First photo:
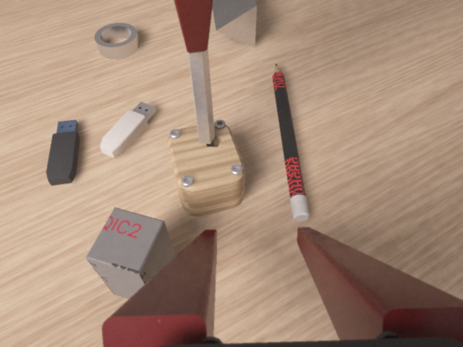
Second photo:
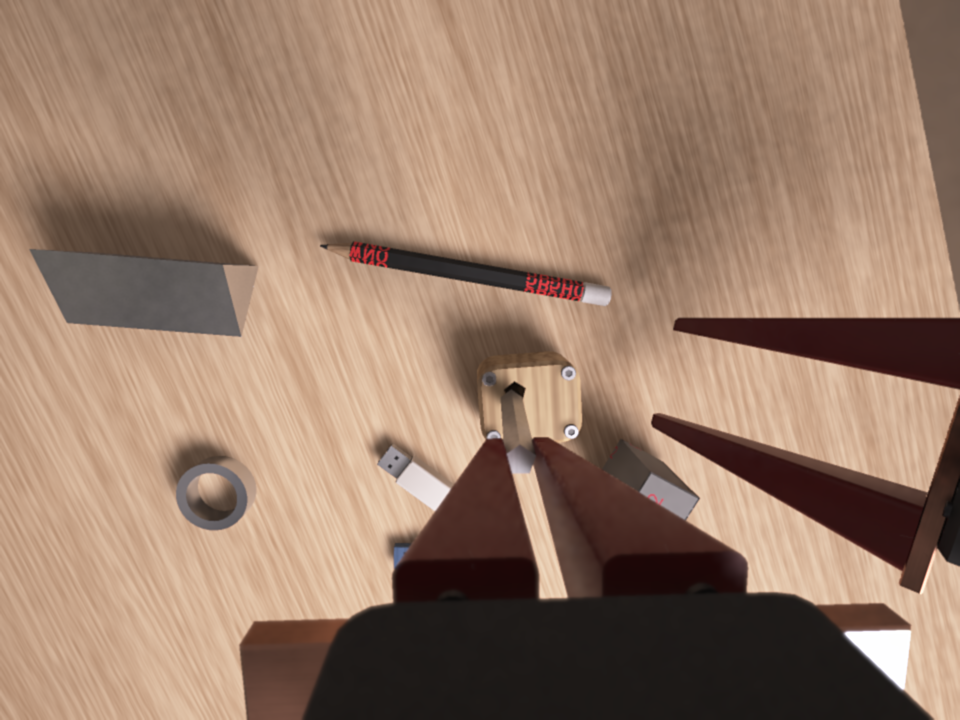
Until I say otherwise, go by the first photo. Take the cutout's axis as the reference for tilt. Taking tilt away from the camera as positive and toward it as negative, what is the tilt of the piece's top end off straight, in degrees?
+2°

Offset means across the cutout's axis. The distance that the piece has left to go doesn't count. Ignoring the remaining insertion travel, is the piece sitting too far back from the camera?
Yes.

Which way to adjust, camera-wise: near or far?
Near.

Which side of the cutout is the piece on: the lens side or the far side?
the far side

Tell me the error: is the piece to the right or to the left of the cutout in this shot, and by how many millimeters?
To the left, 4 millimeters

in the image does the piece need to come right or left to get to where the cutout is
right

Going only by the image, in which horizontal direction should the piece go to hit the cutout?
Rightward
